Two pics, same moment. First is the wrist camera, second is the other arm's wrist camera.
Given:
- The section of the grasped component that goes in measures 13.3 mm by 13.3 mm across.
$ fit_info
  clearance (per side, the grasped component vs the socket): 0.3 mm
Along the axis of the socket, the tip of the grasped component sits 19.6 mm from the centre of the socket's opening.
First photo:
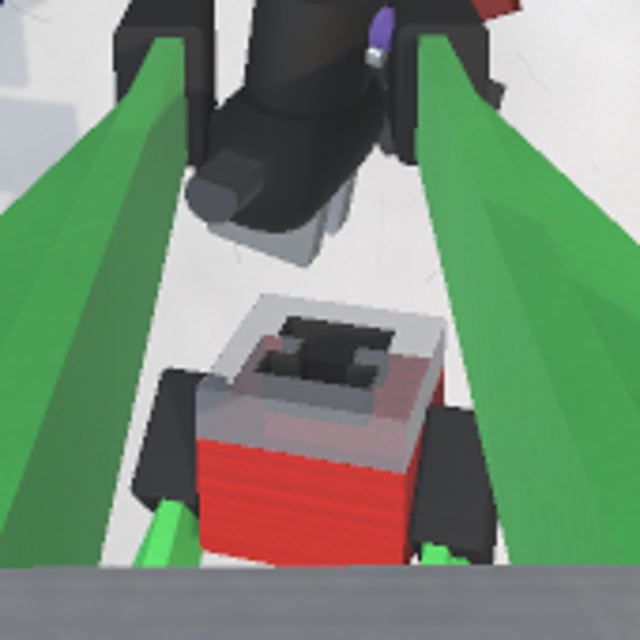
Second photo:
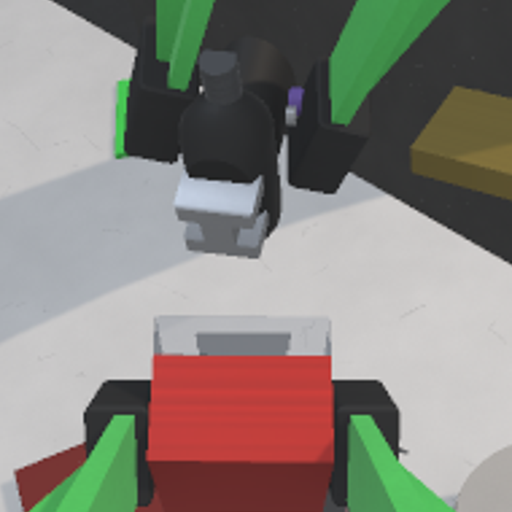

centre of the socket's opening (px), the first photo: (327, 350)
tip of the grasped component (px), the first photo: (278, 228)
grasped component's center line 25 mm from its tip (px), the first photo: (313, 42)
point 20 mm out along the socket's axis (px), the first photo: (327, 210)
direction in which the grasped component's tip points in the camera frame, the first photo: [-0.17, 0.91, 0.38]
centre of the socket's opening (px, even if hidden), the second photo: (243, 354)
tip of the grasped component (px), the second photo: (217, 234)
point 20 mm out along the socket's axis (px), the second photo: (244, 253)
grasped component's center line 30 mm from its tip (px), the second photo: (253, 95)
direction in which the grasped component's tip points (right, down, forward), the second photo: [-0.21, 0.92, -0.34]
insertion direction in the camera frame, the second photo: [-0.01, 0.92, -0.39]
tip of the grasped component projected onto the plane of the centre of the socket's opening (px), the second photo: (214, 336)
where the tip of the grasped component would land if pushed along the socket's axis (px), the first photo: (279, 369)

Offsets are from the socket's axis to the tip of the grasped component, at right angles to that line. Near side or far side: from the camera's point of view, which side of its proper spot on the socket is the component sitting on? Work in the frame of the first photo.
Near side

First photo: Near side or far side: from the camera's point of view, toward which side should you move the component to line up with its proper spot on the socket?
Far side

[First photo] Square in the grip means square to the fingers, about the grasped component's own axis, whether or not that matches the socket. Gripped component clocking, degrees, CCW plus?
-23°

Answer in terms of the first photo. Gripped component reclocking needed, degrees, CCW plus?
+23°

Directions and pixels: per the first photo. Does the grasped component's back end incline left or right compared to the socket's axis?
right

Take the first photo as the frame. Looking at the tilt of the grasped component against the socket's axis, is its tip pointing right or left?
left

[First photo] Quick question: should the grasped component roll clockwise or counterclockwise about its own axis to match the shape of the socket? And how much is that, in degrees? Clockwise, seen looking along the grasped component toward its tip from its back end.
counterclockwise, 5°

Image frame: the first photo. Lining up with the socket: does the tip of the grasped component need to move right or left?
right

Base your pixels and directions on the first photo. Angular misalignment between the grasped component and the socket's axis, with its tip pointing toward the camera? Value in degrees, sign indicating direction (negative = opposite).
-5
